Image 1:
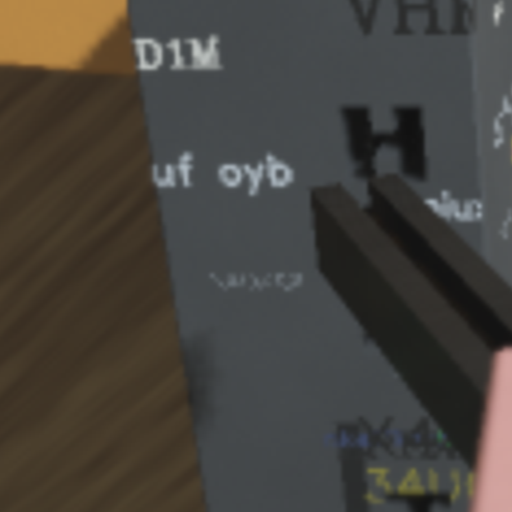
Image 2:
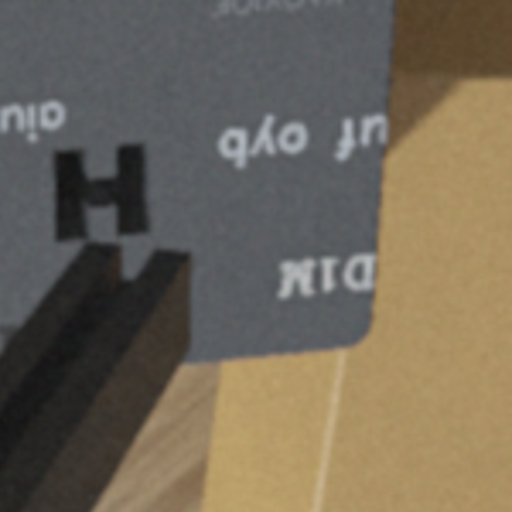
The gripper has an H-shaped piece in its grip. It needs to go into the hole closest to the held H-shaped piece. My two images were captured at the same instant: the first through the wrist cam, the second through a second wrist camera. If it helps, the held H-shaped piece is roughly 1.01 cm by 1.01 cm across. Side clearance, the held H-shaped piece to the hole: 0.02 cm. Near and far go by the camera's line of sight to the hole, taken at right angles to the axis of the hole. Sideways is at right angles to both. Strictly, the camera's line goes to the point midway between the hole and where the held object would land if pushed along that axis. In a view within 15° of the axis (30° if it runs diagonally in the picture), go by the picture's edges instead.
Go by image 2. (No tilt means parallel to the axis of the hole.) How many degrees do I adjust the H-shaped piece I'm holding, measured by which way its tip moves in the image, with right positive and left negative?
-26°
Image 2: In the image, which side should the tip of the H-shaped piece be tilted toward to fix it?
Left
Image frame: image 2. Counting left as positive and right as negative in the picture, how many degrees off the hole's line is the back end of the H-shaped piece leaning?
26°
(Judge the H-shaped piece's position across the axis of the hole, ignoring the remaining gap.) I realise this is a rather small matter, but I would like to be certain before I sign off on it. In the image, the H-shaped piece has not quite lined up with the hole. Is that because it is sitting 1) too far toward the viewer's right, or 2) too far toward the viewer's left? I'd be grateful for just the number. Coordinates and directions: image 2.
2
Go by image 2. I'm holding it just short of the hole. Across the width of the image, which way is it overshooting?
To the left.
